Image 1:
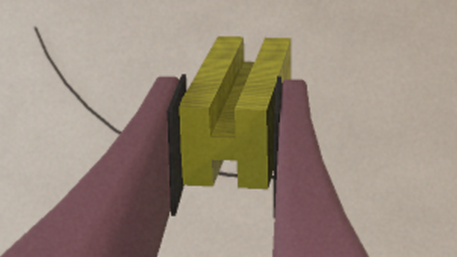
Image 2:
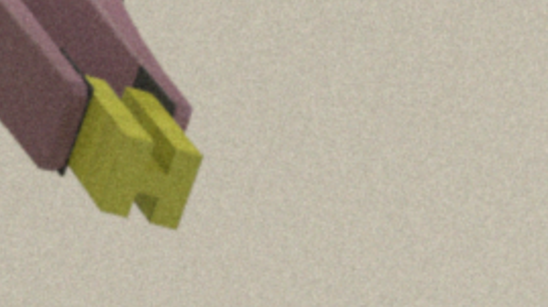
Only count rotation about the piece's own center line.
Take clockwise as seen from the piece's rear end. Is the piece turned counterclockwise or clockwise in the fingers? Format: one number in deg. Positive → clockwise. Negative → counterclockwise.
-1.8
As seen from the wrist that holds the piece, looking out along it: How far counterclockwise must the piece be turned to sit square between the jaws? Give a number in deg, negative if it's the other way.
-1.8
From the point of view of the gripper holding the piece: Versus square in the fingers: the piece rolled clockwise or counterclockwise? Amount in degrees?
1.8° counterclockwise
